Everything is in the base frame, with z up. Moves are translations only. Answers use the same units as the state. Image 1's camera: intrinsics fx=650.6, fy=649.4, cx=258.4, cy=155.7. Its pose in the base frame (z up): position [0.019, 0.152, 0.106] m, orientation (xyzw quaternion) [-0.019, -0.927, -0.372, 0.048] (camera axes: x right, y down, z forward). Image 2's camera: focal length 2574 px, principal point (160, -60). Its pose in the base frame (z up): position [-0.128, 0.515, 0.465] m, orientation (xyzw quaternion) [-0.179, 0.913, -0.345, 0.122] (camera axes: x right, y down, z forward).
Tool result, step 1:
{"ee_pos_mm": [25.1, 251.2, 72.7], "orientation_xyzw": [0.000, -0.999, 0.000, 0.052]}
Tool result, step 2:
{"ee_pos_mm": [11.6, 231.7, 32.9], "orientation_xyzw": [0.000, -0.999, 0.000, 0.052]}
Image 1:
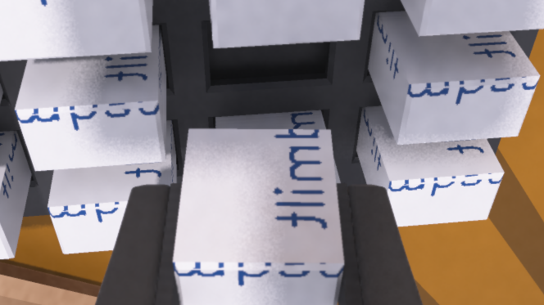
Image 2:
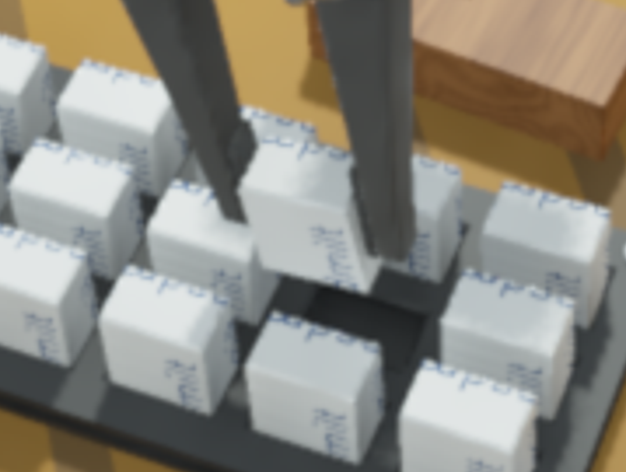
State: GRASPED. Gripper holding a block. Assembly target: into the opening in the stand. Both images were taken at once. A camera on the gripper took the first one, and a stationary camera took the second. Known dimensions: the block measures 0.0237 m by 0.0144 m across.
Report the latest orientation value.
[0.000, -0.999, 0.000, 0.052]
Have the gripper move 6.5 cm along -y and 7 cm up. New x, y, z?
[11.6, 166.7, 102.9]
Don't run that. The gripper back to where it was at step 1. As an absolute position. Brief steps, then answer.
Now at [11.6, 231.7, 32.9]
Move by [13.5, 19.5, 39.8]
x: 11.6 + 13.5 = 25.1
y: 231.7 + 19.5 = 251.2
z: 32.9 + 39.8 = 72.7
Answer: [25.1, 251.2, 72.7]
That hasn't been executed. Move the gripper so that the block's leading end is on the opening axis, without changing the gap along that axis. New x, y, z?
[6.6, 229.1, 32.9]
